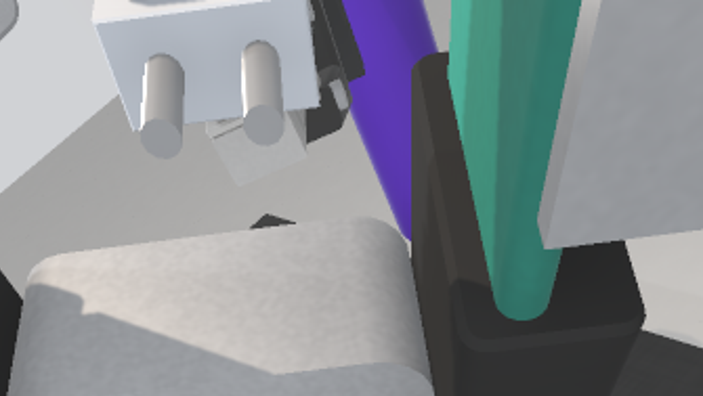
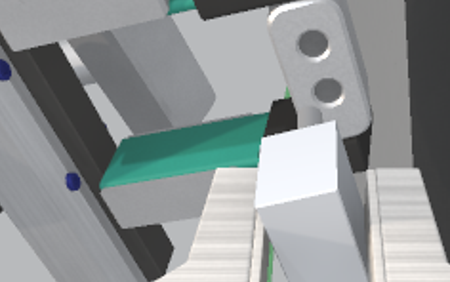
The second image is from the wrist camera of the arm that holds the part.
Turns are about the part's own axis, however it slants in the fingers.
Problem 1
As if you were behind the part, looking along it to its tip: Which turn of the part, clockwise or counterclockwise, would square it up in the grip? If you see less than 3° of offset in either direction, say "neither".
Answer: Clockwise

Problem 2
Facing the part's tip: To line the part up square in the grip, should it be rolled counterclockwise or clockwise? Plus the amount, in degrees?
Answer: 16° counterclockwise

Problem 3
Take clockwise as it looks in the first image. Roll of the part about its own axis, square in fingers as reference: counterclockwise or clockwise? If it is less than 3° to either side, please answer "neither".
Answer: Clockwise
